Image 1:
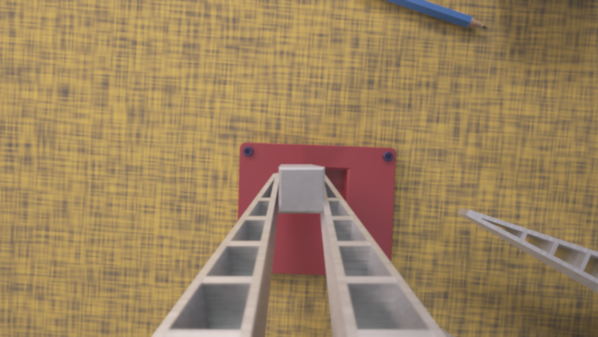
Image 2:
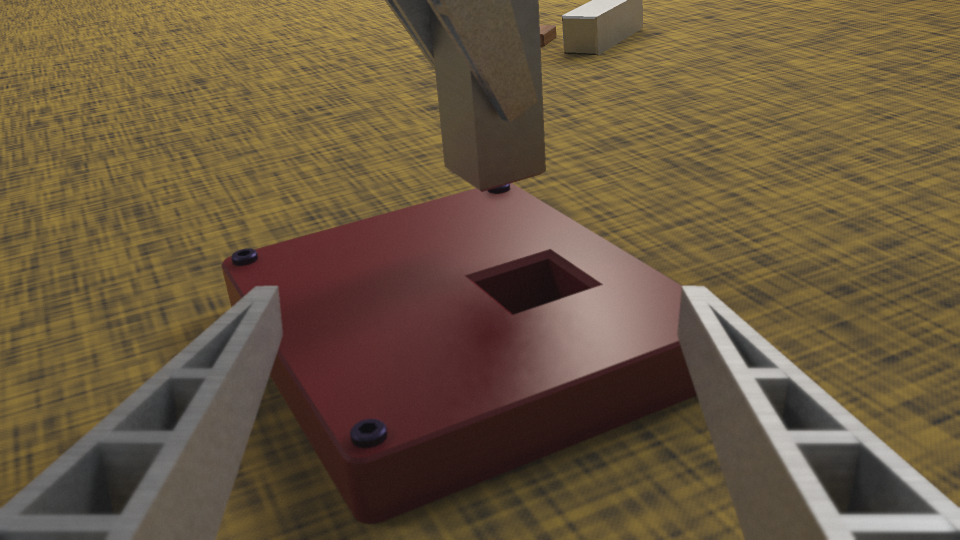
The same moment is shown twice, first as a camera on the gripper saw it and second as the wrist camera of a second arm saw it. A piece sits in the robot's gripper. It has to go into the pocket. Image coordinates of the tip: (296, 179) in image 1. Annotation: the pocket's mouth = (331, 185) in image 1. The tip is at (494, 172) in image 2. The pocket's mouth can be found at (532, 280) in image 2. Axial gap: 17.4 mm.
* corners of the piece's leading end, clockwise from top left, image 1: (282, 166), (310, 166), (310, 193), (282, 193)
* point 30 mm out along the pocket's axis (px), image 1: (338, 190)
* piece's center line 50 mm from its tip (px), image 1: (301, 189)
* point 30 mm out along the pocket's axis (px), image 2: (521, 147)
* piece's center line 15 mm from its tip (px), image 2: (490, 109)
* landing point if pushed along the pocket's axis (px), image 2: (501, 242)
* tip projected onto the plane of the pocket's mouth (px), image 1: (296, 177)

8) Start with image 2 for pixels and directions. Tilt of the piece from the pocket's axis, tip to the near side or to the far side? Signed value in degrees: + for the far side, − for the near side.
2

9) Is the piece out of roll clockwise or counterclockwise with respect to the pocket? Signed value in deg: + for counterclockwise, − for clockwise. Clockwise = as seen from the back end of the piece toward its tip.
2

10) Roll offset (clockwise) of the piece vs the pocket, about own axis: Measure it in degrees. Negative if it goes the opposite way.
-2

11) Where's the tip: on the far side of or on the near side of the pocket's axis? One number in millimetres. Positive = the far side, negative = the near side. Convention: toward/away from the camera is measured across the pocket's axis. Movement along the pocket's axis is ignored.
21

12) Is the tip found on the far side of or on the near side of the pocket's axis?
far side

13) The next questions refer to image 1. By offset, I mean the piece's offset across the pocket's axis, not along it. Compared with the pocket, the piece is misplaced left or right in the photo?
Left
